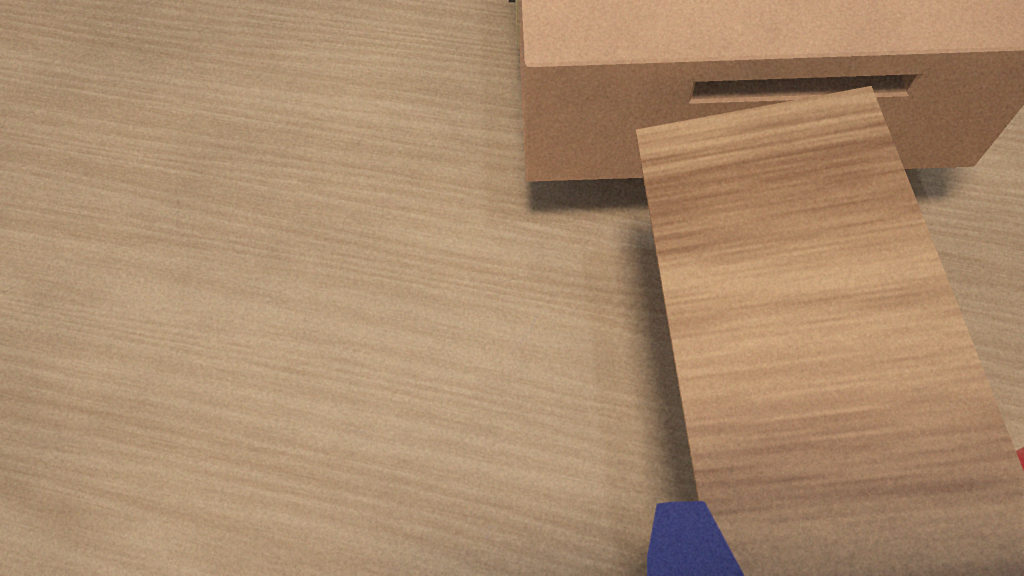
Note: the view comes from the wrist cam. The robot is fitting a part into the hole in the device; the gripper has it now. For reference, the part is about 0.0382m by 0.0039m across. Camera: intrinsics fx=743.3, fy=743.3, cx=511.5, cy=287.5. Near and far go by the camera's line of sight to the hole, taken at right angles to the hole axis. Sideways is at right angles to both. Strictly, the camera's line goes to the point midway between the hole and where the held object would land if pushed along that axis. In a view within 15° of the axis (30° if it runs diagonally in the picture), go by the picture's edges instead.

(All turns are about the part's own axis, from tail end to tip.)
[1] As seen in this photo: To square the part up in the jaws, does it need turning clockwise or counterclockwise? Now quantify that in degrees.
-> Clockwise, 12°

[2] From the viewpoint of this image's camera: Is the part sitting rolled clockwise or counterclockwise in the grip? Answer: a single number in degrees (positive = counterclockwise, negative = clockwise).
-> 12

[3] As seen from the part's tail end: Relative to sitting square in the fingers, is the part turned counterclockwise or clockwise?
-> Counterclockwise

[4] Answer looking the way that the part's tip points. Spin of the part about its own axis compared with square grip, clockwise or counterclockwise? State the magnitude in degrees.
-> Counterclockwise, 12°
